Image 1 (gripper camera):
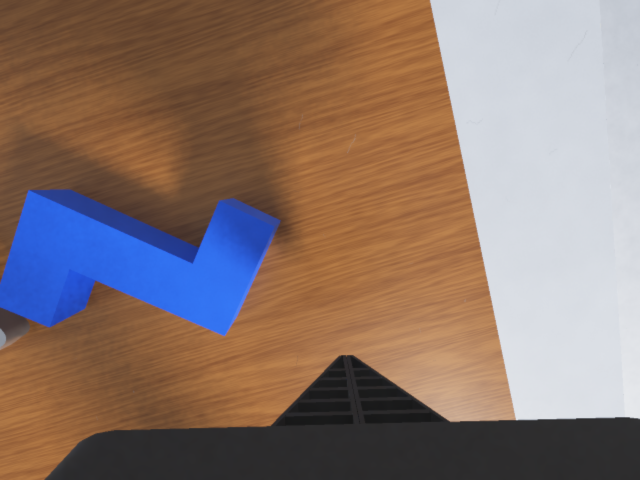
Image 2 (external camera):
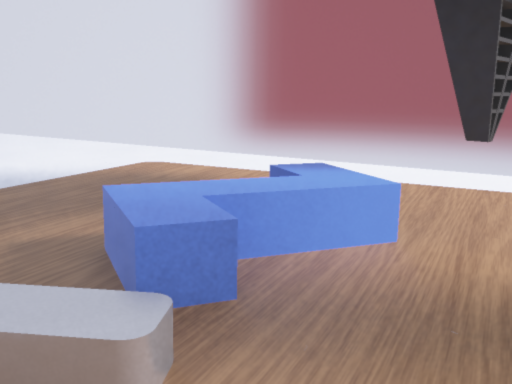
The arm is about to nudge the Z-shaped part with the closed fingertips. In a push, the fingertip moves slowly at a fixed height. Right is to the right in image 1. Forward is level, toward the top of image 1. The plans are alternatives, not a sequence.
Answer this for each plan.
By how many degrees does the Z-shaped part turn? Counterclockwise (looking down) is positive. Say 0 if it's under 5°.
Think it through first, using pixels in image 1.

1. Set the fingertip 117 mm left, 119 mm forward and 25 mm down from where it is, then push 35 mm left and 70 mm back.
Center of mass: (144, 260)
Path: (94, 102) to (42, 248)
Looking along the push, its line passes 49 mm right of the center of mass.
Pushing on the right turns it counterclockwise.
Answer: 26

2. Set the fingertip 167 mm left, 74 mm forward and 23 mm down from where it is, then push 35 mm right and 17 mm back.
Center of mass: (144, 260)
Path: (0, 198) to (78, 233)
The line of the push goes through the center of mass.
That leaves almost no lever to turn it.
Answer: 0

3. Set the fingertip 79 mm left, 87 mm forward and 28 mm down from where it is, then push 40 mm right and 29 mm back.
Center of mass: (144, 260)
Path: (186, 173) to (267, 229)
Looking along the push, its line passes 49 mm left of the center of mass.
Pushing on the left turns it clockwise.
Answer: -23
